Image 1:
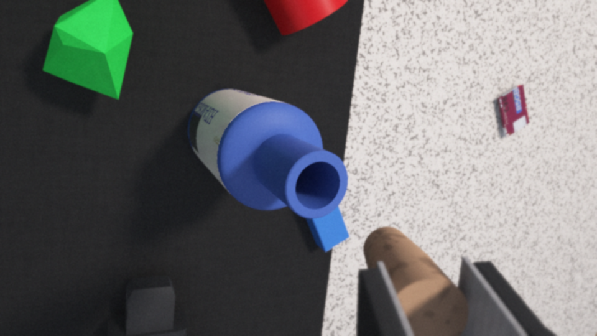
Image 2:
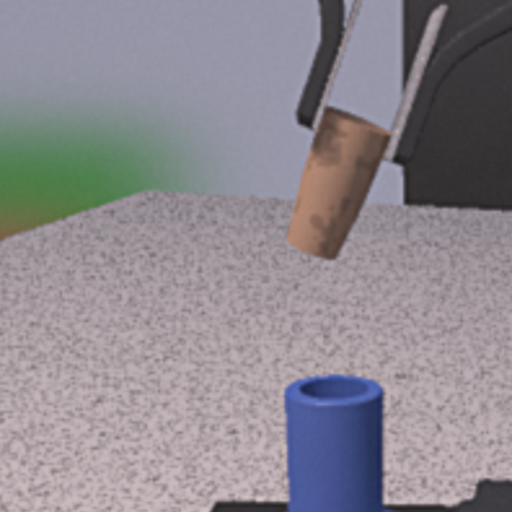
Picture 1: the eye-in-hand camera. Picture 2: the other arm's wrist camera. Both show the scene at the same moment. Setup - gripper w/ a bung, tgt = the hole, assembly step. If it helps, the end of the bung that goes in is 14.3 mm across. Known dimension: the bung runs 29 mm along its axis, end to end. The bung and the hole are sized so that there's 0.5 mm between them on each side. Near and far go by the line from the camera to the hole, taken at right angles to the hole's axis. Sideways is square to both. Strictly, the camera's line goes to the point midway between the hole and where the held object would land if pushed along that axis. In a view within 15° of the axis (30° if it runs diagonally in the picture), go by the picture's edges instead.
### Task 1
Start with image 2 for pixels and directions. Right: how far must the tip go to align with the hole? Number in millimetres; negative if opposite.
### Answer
4
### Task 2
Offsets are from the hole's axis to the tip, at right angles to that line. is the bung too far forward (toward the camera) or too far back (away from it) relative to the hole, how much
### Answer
too far back, 8 mm
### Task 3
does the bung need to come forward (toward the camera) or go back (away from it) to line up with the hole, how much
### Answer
forward, 8 mm
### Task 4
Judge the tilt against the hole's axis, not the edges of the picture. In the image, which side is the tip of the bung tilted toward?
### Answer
Left
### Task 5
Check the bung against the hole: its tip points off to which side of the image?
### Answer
Left
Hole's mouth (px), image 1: (318, 185)
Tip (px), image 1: (385, 247)
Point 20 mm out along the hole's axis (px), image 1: (352, 207)
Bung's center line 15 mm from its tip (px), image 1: (403, 277)
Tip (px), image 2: (311, 248)
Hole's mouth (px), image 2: (334, 388)
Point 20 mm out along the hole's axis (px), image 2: (332, 299)
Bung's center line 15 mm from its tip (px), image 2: (335, 184)
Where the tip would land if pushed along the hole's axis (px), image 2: (315, 377)
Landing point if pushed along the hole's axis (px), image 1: (330, 209)
